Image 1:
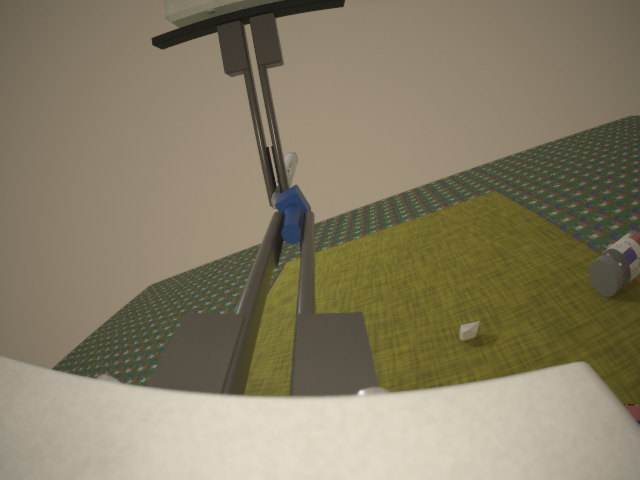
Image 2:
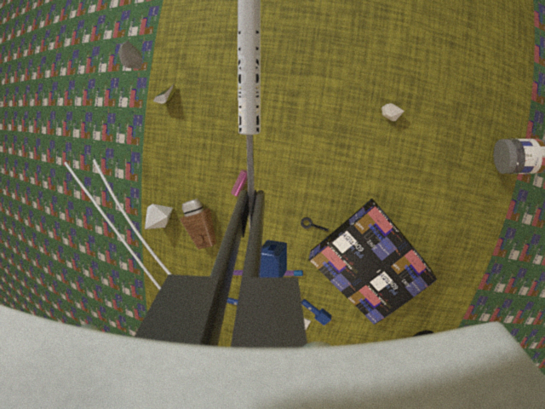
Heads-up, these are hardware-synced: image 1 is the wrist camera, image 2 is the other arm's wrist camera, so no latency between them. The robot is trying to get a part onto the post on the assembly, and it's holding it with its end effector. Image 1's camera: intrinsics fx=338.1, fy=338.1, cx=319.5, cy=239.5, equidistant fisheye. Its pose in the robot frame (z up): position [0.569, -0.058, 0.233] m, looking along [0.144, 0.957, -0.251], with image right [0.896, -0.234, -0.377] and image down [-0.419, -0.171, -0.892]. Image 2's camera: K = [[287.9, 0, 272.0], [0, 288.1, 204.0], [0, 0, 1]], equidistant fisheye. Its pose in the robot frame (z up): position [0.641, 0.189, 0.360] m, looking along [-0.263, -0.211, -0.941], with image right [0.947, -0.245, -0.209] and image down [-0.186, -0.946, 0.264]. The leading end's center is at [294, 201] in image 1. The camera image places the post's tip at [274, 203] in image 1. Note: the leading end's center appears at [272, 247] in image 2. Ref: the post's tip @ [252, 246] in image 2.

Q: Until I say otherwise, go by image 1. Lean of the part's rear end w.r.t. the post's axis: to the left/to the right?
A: right
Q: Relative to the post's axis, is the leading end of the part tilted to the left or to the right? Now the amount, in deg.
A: left, 2 degrees
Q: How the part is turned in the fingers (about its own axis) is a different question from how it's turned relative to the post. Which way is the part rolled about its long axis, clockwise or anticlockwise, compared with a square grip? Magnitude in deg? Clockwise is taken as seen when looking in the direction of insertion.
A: anticlockwise, 28 degrees
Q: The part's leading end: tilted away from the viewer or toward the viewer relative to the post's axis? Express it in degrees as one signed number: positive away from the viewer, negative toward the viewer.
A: 1
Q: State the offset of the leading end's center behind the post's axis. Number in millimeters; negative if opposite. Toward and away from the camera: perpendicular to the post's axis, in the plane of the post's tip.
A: -4.7
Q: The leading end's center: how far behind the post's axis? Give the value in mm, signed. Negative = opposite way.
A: -4.7
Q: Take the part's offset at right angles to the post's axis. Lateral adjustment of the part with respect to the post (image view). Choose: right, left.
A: Left
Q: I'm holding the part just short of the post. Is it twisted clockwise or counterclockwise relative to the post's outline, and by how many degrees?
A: Counterclockwise, 20 degrees.
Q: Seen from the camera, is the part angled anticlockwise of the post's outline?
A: Yes
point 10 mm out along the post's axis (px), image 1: [272, 209]
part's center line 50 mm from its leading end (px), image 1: [292, 233]
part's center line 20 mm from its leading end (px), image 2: [273, 275]
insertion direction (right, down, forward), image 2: [0.00, -0.93, -0.38]
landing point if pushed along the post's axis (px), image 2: [272, 246]
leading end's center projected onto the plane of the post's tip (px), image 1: [294, 201]
